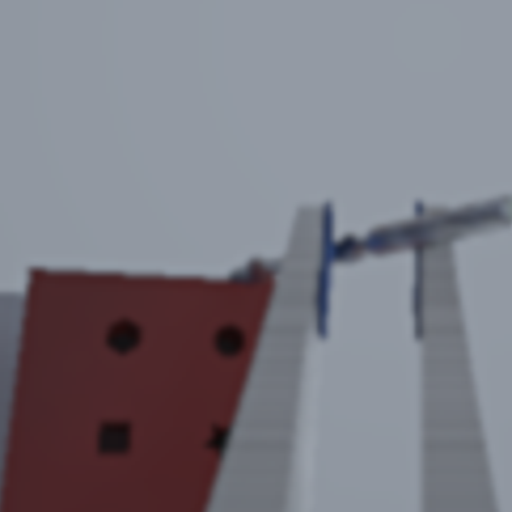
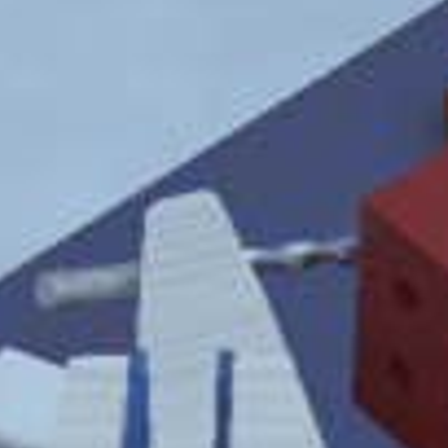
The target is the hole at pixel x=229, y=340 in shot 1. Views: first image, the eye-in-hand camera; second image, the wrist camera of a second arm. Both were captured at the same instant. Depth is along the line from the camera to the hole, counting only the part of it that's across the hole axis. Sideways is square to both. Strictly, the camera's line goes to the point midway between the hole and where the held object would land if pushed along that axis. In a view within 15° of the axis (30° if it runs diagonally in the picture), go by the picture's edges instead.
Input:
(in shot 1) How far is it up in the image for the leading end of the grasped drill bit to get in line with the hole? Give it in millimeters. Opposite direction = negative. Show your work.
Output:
Leading end at (238, 273), hole at (229, 340)
Gap along the axis ≈ 1.0 mm
Pushed straight in, it lands at (238, 275)
Its miss has a component of 66.1 px up in the image
Scale that way ≈ 7.23 px/mm
Offset = 66.1 / 7.23 = 9.1 mm
Answer: -9.1
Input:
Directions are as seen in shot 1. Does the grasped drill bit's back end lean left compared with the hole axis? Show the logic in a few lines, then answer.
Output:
Leading end at (238, 273)
50 mm back along its center line: (495, 215)
If it were straight, that would be at (291, 173)
The difference has a component of 217.2 px right
At about 9.0 px/mm, that's 217.2 / 9.0 = 24.1 mm
Its back end leans asin(24.1 / 50) = 29° that way, so its leading end points left
Answer: No
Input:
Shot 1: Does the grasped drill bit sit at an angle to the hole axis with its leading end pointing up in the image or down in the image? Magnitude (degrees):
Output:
2° up
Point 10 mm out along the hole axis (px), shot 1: (237, 328)
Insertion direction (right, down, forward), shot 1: [-0.24, 0.38, 0.89]
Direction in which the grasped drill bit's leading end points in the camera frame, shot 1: [-0.68, 0.26, 0.69]
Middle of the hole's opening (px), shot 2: (406, 294)
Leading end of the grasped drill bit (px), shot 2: (350, 252)
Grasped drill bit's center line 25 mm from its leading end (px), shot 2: (217, 269)
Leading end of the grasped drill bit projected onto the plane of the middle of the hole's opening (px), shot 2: (356, 248)
